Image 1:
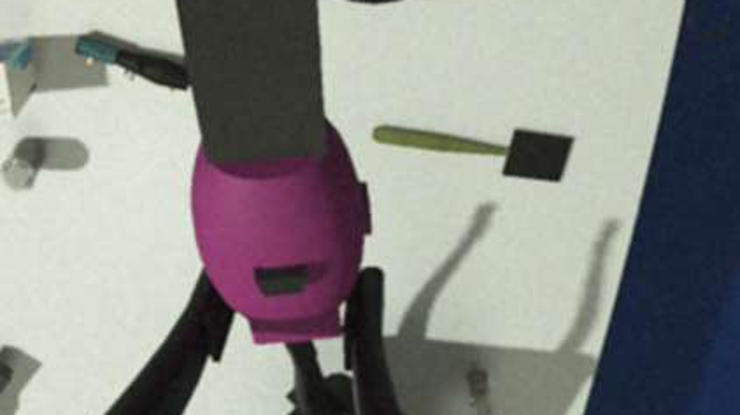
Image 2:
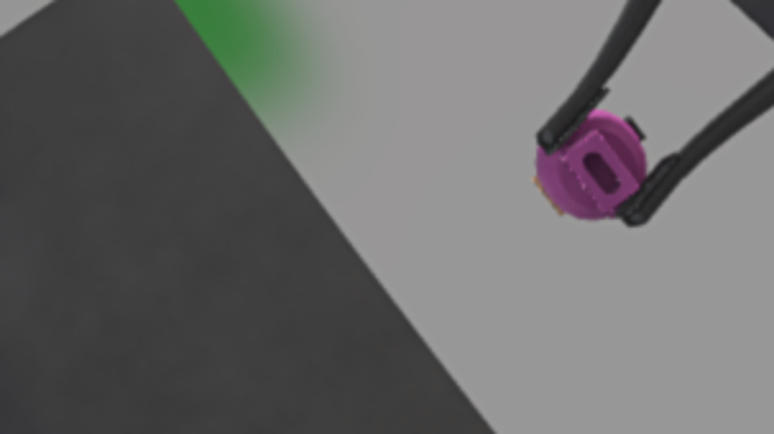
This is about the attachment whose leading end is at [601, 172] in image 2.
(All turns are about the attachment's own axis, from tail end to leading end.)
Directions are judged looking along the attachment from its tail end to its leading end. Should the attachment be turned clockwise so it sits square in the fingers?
Yes
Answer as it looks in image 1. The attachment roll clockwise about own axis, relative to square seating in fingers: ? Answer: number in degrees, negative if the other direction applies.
-10.1
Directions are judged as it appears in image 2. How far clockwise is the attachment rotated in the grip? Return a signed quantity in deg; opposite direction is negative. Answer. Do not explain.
10.1
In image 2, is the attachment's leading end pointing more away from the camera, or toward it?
Toward
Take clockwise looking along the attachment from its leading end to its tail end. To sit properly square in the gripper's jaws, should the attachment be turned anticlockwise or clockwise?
Anticlockwise
